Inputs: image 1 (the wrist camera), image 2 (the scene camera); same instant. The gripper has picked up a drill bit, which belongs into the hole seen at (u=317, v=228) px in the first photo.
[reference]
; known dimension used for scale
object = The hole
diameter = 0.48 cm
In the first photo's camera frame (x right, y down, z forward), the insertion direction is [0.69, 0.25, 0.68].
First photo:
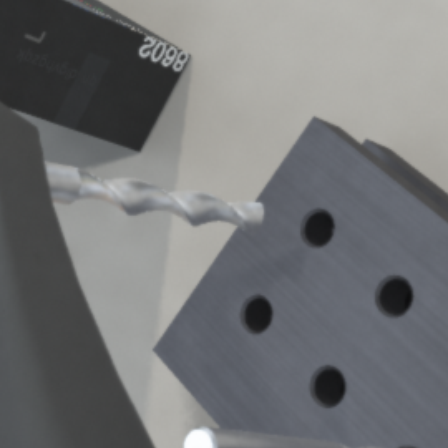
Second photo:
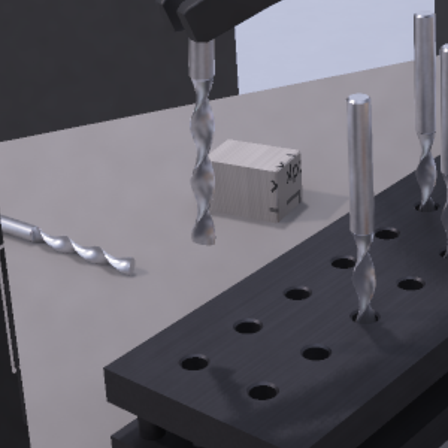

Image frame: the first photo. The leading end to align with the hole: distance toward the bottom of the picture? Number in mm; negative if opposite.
-1.3
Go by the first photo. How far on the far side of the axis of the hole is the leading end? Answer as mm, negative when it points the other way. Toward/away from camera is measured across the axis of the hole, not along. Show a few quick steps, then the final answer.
The first photo: leading end at x=256, y=219, hole at x=317, y=228
The second photo: leading end at x=203, y=241, hole at x=194, y=362
Let g be the gap along the axis, d the offset away from the first photo's camera, and s the offset downward in the first photo
s ≈ 1.3 mm
In the first photo it looks 7.4 mm out along the axis: 0.55 g + 0.83 d - 0.01 s = 7.4
In the second photo it looks 20.7 mm out along the axis: 0.85 g - 0.49 d - 0.2 s = 20.7
Solving: g = 21.6 mm, d = -5.4 mm
Answer: -5.4
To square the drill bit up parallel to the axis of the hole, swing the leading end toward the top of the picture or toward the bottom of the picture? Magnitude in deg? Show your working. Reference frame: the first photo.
Leading end at x=256, y=219
30 mm back along its center line: x=84, y=188
If it were straight, that would be at x=99, y=170
The difference has a component of 21.9 px toward the bottom of the picture
At about 9.05 px/mm, that's 21.9 / 9.05 = 2.4 mm
Its rear end leans asin(2.4 / 30) = 5° that way, so its leading end points toward the top of the picture
Answer: down, 5 degrees
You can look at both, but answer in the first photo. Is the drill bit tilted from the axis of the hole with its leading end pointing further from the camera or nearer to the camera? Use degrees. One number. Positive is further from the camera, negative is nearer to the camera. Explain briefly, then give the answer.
If it were straight, the drill bit would be seen about 36° from end-on
It's seen about 40° from end-on
Its rear end leans 40 - 36 = 4° further from the camera, so its leading end points nearer to the camera
Answer: -4
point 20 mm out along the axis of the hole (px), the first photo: x=233, y=201
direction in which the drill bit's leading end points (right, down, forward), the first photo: [0.75, 0.18, 0.64]
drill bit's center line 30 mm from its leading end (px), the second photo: x=201, y=88
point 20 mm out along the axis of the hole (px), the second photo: x=186, y=263
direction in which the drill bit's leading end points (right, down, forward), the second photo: [0.05, 0.91, 0.42]
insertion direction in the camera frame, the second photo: [0.10, 0.93, 0.35]
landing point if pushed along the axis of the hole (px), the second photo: x=211, y=347
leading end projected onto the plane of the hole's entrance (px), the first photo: x=346, y=247
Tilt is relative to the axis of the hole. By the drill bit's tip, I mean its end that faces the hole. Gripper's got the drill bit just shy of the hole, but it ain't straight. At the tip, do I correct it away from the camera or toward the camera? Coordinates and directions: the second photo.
Toward
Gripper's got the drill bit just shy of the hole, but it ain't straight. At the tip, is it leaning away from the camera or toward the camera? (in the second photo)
Away
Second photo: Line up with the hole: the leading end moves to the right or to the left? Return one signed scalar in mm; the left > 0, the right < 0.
+3.2
